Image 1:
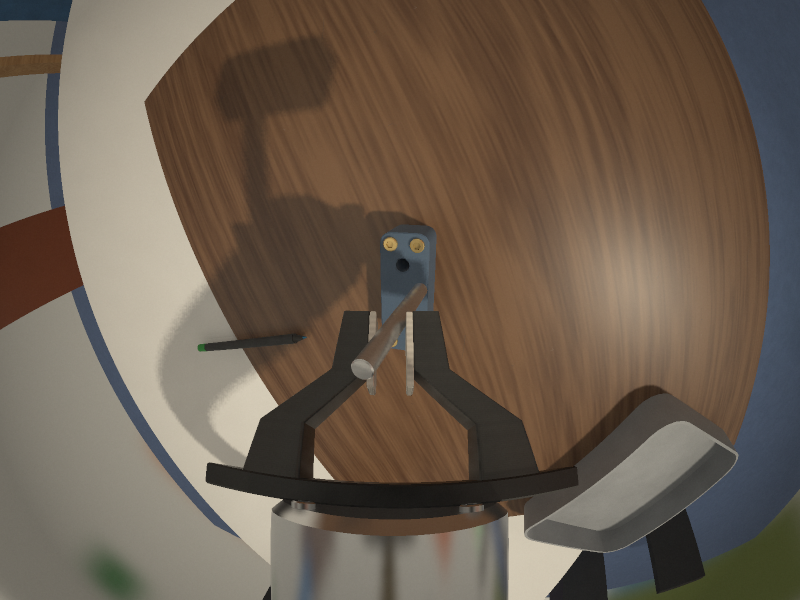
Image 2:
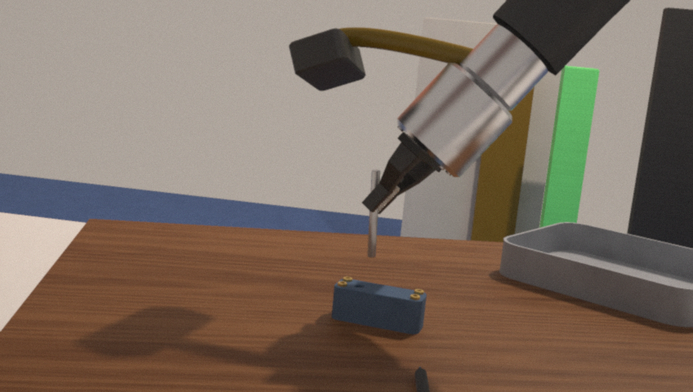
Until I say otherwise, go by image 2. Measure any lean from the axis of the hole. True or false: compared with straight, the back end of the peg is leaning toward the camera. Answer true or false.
true

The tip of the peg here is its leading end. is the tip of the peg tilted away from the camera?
yes

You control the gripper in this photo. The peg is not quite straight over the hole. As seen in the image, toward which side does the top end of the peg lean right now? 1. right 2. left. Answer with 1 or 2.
2

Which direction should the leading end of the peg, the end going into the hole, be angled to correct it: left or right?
left

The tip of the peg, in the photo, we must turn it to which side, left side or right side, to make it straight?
left

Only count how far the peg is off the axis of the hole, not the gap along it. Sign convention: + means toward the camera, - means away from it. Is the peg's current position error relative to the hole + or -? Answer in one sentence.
The error is -.

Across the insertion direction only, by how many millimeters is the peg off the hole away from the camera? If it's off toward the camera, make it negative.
+11.0 mm

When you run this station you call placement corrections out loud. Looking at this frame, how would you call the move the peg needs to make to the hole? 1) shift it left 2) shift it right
1

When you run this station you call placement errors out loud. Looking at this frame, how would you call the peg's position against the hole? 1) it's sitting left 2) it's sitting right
2
